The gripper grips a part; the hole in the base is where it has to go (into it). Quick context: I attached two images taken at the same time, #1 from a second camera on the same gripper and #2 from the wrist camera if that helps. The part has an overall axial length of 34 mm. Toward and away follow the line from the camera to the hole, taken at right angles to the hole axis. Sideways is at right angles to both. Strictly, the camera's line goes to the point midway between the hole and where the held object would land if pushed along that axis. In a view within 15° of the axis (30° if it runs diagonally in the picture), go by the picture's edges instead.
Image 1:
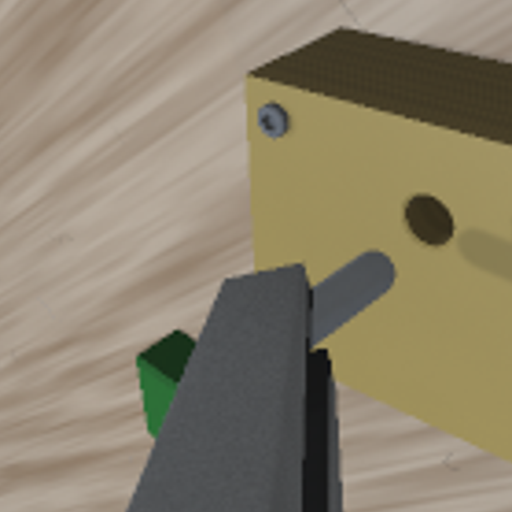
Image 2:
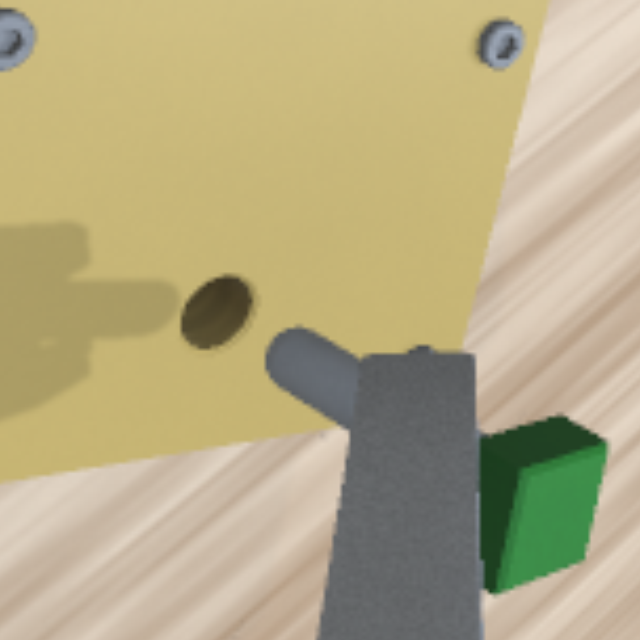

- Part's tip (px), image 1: (387, 263)
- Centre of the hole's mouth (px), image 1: (427, 221)
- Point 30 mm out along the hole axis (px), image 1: (286, 341)
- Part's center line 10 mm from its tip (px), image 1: (332, 302)
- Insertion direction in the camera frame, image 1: [0.59, -0.30, 0.75]
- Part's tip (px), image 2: (277, 347)
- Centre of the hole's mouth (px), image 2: (218, 314)
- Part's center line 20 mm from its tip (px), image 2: (431, 442)
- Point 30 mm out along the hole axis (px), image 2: (401, 482)
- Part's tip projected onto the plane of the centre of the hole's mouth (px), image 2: (225, 300)
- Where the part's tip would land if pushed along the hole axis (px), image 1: (425, 230)
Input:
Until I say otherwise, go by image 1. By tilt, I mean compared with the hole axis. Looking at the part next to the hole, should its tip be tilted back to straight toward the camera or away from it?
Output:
Its tip should be tilted back away from the camera.
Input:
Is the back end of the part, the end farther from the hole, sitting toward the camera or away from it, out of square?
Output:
Away from it
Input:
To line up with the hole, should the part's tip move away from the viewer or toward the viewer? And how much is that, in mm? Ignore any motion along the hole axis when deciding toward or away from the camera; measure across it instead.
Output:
1 mm toward
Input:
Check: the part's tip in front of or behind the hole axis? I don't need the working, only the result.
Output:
Behind
